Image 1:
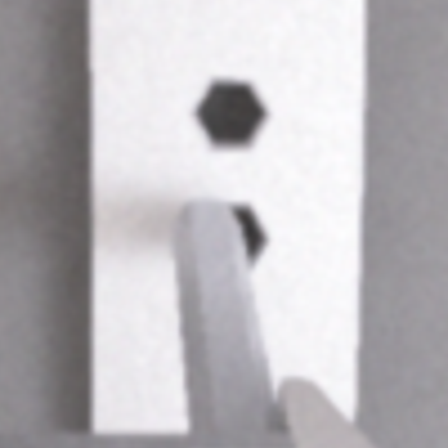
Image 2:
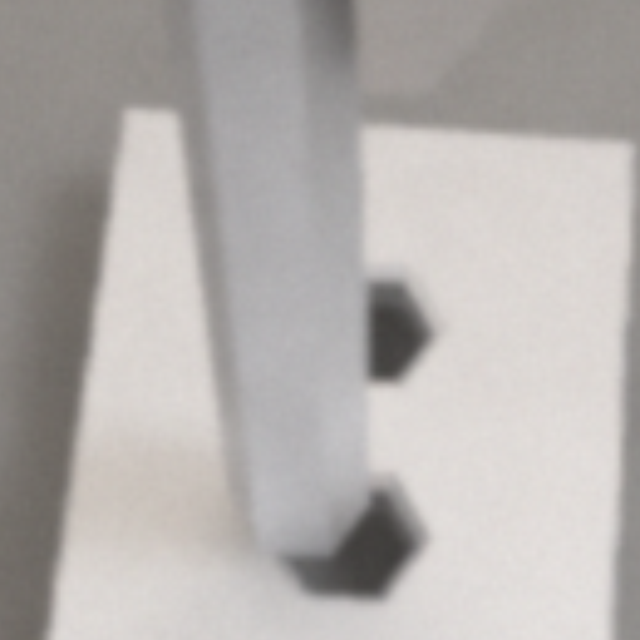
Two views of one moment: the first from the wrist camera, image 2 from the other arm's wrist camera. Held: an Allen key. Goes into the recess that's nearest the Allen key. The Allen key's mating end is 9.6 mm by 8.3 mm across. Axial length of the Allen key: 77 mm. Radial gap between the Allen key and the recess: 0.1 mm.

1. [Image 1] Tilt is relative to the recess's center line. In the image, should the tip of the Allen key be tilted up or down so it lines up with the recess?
down

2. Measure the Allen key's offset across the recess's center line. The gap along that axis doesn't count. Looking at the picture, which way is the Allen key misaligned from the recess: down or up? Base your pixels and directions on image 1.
Up

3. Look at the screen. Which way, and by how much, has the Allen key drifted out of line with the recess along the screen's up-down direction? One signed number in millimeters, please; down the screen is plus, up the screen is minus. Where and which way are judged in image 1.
-2.0 mm

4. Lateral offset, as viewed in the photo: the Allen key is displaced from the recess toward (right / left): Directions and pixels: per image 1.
Left
